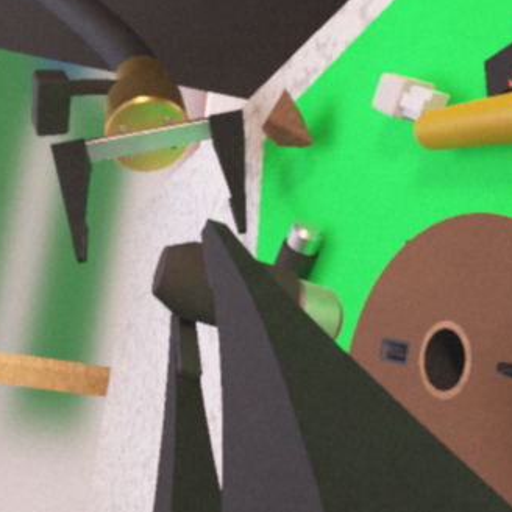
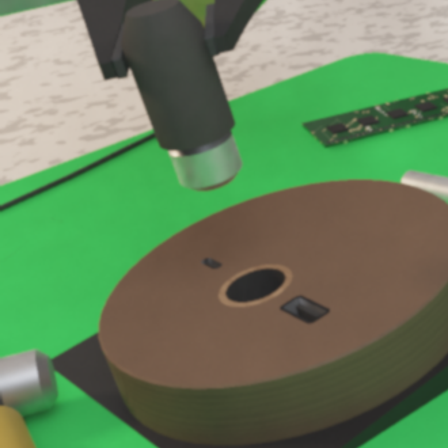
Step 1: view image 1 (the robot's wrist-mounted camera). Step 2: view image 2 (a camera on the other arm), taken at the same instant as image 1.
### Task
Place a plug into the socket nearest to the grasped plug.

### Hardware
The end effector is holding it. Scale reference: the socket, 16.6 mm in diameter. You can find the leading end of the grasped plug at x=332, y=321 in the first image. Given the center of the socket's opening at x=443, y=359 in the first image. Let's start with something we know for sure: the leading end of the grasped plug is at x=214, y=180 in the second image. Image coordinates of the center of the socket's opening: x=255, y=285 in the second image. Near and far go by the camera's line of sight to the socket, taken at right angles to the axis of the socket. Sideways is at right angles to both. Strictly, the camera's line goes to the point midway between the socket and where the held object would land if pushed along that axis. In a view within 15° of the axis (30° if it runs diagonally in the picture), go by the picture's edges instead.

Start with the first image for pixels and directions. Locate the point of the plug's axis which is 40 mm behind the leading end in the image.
x=188, y=278
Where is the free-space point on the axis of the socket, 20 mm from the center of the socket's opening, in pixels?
x=375, y=339
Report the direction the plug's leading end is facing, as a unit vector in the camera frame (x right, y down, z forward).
[0.95, 0.30, 0.09]
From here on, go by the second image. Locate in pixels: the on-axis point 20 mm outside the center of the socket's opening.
x=235, y=222
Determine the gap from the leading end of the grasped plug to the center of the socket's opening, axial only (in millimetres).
33.3 mm
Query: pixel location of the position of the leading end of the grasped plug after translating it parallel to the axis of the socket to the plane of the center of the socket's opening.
x=249, y=286
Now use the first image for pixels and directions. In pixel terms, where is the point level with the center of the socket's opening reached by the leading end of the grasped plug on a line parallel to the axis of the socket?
x=446, y=354
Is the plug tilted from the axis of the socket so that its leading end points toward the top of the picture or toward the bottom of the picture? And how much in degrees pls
Down, 1 deg
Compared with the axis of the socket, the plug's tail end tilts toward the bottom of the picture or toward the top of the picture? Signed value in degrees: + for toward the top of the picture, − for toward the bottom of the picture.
1
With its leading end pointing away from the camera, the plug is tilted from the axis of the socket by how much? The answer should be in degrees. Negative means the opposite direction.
0
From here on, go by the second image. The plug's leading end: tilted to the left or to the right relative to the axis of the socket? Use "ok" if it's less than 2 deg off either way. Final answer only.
ok
